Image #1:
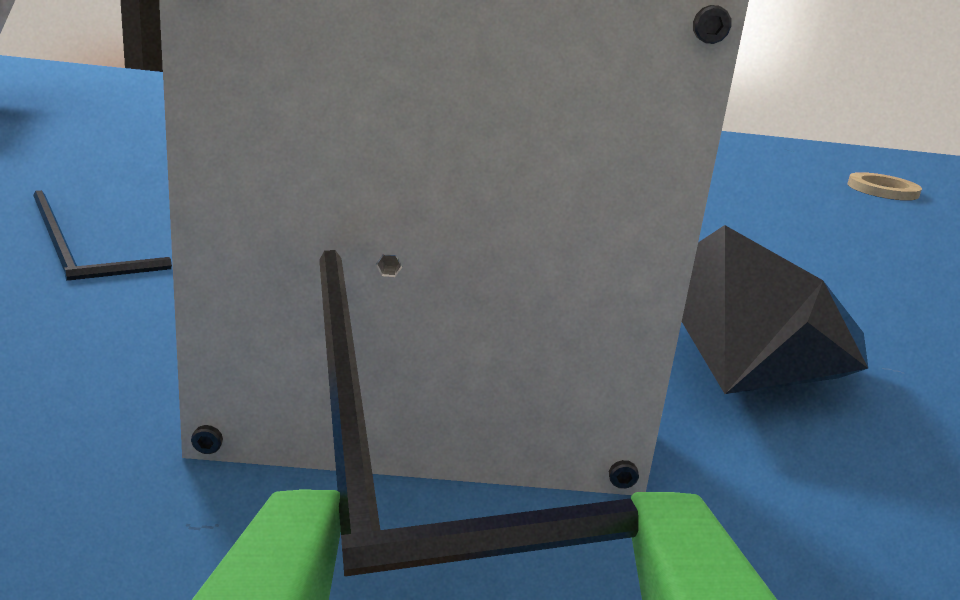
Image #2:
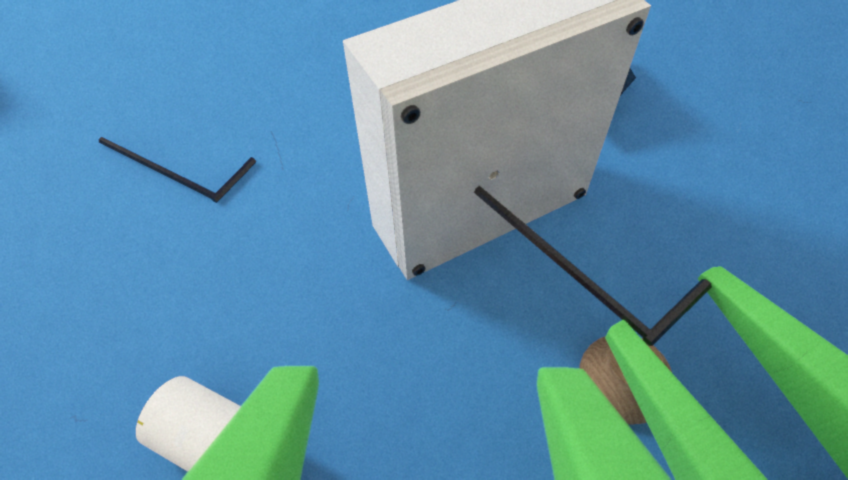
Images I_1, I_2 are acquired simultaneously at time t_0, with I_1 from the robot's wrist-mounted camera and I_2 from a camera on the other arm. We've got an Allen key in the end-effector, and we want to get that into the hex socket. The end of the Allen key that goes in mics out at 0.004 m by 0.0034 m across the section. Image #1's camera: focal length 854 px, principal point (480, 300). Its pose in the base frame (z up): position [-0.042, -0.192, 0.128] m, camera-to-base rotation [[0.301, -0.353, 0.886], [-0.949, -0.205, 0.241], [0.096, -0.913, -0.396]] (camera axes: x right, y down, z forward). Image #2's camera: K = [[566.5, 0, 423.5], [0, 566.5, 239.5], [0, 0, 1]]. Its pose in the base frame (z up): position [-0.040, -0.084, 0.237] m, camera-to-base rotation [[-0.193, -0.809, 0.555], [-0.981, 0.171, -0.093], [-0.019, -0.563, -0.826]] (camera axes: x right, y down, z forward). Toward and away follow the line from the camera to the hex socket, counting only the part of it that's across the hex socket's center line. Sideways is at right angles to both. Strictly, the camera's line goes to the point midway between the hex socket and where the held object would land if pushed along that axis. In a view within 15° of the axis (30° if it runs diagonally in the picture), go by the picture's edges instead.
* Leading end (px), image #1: (330, 258)
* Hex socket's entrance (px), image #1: (389, 265)
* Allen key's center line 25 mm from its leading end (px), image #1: (336, 317)
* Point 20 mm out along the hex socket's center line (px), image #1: (376, 309)
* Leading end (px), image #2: (477, 189)
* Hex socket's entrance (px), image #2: (494, 175)
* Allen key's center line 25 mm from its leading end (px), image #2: (525, 230)
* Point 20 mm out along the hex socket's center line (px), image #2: (523, 211)
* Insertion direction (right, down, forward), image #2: [-0.48, -0.72, 0.50]
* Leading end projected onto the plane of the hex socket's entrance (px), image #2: (471, 182)
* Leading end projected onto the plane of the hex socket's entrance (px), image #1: (333, 251)

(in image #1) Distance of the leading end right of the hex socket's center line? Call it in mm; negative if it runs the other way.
-10.5

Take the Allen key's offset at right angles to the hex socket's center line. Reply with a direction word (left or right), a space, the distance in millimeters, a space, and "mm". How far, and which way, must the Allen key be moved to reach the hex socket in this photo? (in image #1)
right 10.5 mm

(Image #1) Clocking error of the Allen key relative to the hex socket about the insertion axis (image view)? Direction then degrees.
CCW 5 deg

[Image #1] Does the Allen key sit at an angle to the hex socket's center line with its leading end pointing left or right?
Left

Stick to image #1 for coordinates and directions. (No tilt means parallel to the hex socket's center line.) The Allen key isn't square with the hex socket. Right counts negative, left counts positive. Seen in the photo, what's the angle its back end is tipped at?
-11°
